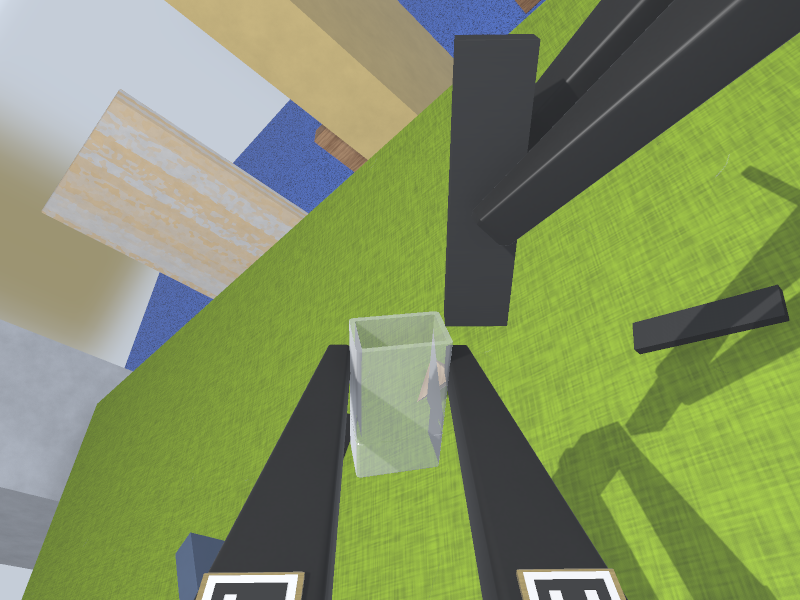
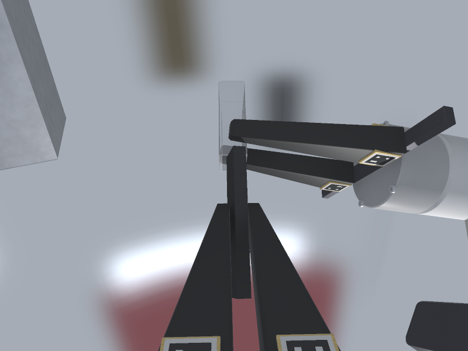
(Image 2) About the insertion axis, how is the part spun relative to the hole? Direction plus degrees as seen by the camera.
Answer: CW 12°

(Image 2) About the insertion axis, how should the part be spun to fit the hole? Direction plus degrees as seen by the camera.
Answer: CCW 12°

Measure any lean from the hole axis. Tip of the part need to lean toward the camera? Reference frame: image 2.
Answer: No

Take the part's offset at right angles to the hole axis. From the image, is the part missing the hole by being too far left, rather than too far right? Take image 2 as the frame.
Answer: No

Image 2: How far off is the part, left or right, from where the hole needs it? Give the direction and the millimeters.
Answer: 1.8 mm right

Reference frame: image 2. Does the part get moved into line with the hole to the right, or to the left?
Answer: left

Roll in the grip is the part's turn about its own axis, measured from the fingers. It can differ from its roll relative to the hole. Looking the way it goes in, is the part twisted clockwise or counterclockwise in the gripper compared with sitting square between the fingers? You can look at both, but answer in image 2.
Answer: It's twisted clockwise in the gripper.

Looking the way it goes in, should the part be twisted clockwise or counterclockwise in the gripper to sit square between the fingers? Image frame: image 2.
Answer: It should be twisted counterclockwise in the gripper.

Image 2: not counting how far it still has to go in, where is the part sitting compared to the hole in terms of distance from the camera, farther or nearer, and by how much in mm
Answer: nearer, 21.8 mm
